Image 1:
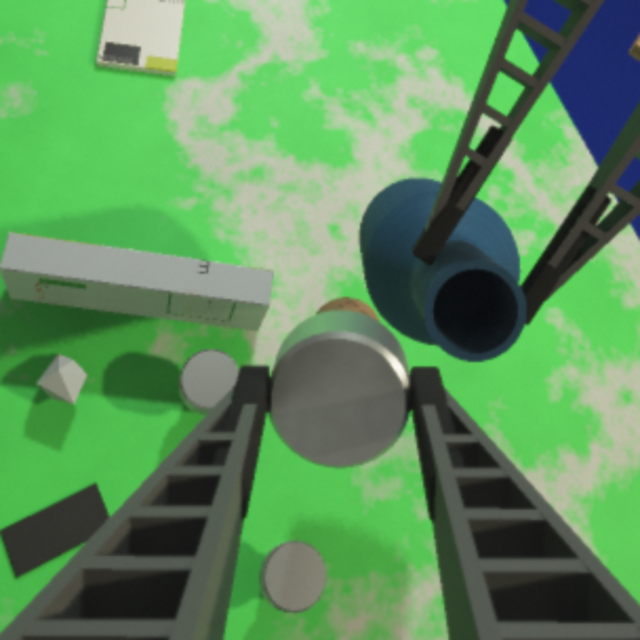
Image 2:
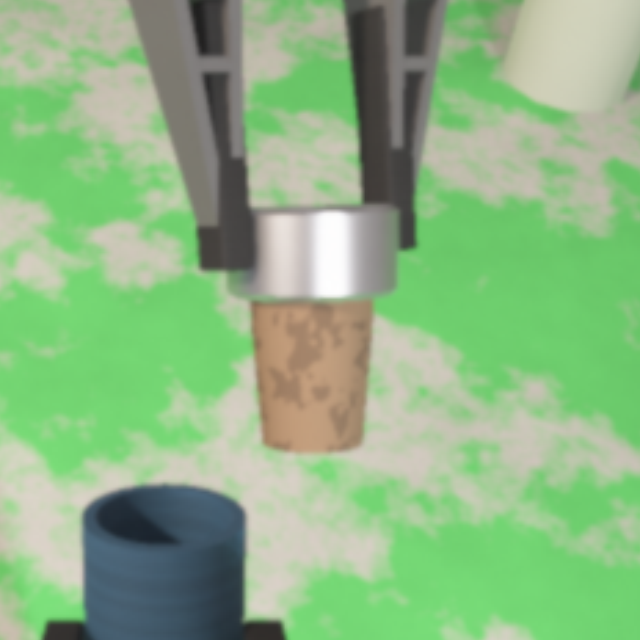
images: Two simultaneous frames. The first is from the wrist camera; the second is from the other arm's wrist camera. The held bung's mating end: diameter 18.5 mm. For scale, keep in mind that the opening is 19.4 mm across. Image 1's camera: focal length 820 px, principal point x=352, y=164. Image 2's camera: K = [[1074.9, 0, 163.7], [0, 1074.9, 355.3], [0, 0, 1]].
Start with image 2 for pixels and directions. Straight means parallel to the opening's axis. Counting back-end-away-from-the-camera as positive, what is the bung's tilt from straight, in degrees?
7 degrees

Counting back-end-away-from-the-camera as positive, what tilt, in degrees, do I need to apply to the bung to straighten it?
-7 degrees

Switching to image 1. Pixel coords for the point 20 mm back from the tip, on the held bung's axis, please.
x=342, y=366

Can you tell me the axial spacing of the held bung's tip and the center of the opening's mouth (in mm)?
4.1 mm

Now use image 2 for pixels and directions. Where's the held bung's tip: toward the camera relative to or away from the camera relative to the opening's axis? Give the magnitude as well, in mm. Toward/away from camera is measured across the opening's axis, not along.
away, 20.1 mm

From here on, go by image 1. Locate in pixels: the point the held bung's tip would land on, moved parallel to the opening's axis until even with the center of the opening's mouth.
x=346, y=326

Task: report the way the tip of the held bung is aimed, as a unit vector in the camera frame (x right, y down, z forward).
[0.03, -0.15, 0.99]

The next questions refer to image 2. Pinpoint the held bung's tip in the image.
x=312, y=442

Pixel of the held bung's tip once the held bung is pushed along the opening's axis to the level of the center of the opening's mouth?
x=311, y=466

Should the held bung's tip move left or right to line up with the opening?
left

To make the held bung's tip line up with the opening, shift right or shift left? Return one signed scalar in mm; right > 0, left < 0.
-21.6

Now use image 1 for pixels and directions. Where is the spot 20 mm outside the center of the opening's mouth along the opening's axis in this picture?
x=491, y=332

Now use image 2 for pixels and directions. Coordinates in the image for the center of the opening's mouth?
x=164, y=515

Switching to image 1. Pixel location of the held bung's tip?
x=346, y=331

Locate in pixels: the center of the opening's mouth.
x=475, y=311

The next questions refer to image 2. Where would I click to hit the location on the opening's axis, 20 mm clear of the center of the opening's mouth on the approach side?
x=164, y=378

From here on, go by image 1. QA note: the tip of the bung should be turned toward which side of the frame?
Left

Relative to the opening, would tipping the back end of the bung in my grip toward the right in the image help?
Yes
